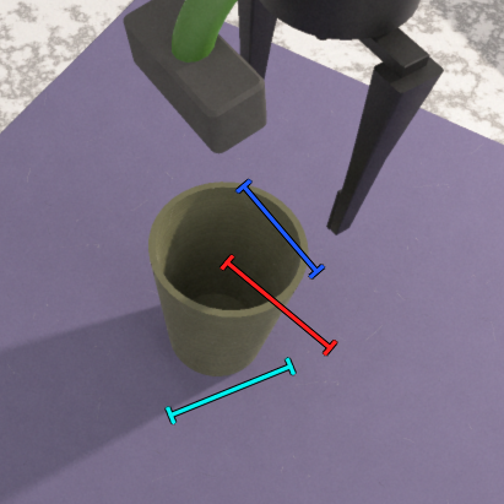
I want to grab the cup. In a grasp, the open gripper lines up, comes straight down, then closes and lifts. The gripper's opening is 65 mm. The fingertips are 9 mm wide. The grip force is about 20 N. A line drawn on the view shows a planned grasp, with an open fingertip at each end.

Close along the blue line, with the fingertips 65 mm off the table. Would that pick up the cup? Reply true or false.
false
